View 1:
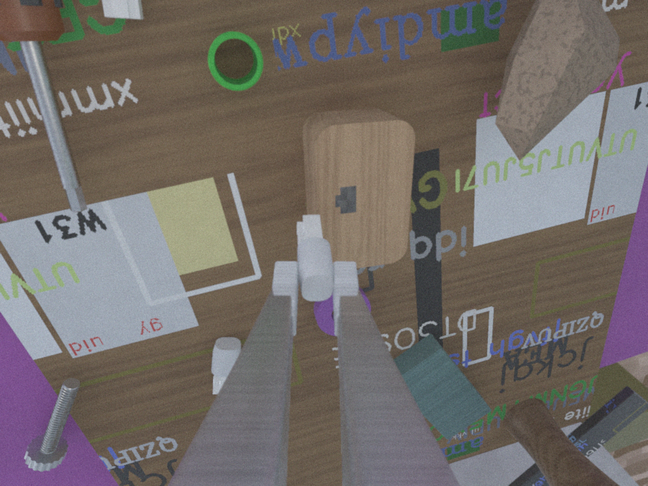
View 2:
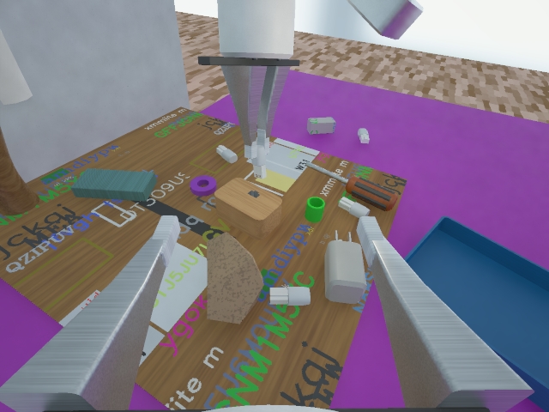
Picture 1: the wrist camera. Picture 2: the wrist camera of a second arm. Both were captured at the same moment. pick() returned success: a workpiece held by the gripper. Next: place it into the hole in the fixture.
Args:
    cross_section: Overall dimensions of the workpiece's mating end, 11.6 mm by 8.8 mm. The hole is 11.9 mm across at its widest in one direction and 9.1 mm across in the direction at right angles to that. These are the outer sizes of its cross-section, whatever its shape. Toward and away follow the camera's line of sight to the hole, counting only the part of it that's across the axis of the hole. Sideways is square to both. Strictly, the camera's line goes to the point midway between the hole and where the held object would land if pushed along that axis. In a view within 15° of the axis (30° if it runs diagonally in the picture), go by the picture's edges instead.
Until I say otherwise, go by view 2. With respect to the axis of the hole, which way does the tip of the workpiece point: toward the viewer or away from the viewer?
toward
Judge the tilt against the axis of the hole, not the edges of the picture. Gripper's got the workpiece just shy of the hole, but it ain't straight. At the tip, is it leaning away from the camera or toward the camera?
Toward
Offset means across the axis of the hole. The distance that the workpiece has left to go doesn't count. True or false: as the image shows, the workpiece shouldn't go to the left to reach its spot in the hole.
False
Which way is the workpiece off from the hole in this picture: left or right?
right
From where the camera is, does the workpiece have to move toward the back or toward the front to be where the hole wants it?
front
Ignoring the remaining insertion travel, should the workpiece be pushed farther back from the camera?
No.
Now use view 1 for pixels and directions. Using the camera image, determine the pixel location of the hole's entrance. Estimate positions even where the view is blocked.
(348, 200)
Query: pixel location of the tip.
(310, 226)
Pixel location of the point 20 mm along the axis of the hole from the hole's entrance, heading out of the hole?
(362, 218)
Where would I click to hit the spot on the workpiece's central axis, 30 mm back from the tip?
(316, 281)
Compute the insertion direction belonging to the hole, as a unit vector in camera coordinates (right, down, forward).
[-0.21, -0.45, 0.87]
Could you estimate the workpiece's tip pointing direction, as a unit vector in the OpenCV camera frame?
[-0.09, -0.67, 0.73]
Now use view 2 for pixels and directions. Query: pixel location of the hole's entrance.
(253, 194)
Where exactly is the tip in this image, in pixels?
(260, 177)
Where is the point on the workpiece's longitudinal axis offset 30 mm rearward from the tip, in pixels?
(257, 149)
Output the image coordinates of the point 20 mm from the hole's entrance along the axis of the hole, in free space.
(253, 178)
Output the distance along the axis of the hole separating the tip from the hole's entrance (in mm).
9 mm
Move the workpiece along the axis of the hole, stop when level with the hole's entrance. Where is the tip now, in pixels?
(260, 183)
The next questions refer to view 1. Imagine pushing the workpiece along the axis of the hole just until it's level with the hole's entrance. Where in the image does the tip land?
(306, 216)
